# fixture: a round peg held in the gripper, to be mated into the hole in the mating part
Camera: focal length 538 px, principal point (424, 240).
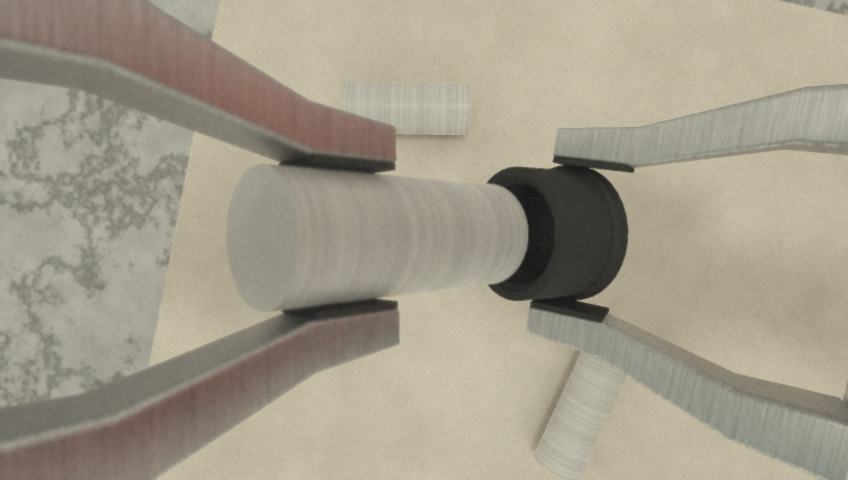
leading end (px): (486, 234)
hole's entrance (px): (512, 233)
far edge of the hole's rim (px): (480, 234)
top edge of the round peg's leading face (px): (485, 184)
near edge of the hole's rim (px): (549, 233)
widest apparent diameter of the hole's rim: 102 px
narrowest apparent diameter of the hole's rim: 69 px
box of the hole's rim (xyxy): [480, 183, 549, 284]
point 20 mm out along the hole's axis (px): (451, 235)
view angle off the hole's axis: 48°
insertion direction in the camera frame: [0.84, -0.02, 0.54]
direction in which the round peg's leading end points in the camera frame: [0.71, -0.02, 0.70]
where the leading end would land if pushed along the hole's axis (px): (503, 233)
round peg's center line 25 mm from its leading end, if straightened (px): (406, 235)
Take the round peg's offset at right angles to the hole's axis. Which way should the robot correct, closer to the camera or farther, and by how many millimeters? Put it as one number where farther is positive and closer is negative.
-3 mm
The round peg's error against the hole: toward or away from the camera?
Away
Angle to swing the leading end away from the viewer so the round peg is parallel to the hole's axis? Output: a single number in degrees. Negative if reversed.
-12
